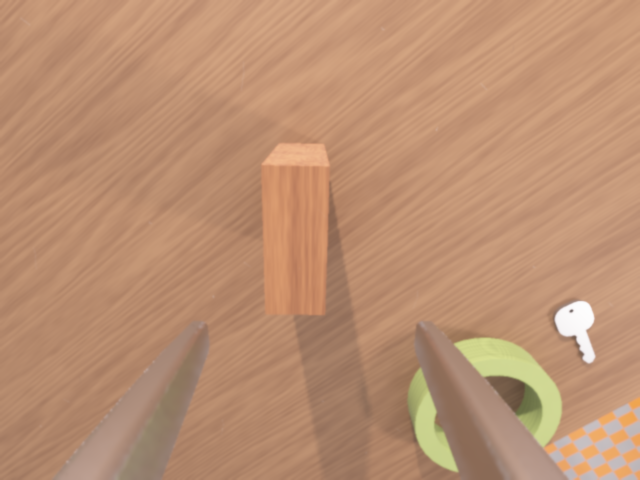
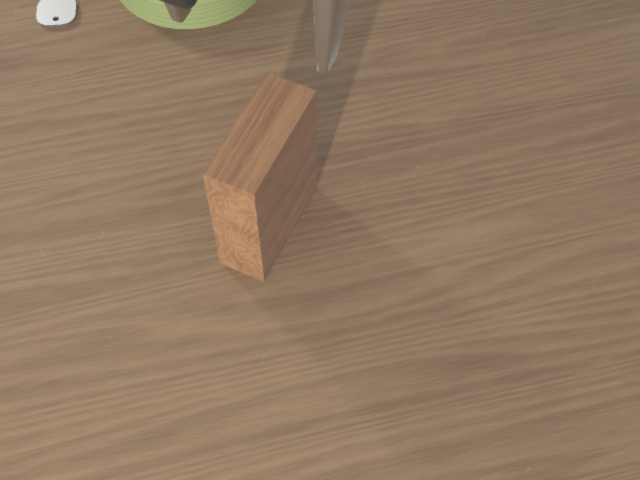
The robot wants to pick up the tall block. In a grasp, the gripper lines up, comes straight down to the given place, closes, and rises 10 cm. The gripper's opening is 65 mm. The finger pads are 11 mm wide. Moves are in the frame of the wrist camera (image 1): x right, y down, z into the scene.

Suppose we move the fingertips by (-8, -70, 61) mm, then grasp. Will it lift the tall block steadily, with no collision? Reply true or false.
true
